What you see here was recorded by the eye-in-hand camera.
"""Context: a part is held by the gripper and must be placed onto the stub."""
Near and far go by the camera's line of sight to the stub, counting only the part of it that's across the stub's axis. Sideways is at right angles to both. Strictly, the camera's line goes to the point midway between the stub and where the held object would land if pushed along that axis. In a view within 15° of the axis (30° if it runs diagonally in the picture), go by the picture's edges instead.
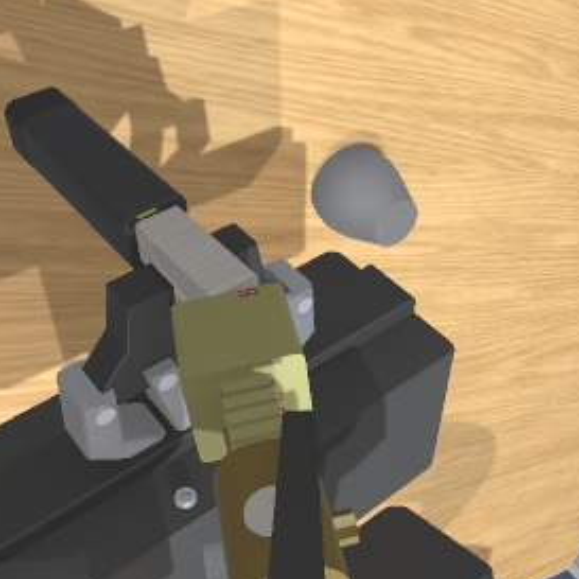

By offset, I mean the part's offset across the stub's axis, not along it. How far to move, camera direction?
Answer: 4.1 mm away from the camera.
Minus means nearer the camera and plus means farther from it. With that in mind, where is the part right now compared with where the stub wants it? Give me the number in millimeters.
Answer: -4.1 mm
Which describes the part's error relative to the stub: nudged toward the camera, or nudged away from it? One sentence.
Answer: It's nudged toward the camera.
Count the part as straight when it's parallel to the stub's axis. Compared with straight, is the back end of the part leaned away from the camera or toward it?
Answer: Toward the camera
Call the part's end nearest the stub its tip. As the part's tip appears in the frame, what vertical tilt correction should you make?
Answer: Tip tilted down
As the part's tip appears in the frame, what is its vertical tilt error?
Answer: Tip tilted up
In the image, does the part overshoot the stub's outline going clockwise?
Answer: No.
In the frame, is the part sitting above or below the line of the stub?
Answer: Below
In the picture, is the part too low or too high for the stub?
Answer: It's too low in the picture.
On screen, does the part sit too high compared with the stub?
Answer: No
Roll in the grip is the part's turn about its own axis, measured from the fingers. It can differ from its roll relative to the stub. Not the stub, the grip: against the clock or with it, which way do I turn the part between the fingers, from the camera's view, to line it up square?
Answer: with
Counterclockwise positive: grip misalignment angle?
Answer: +6°
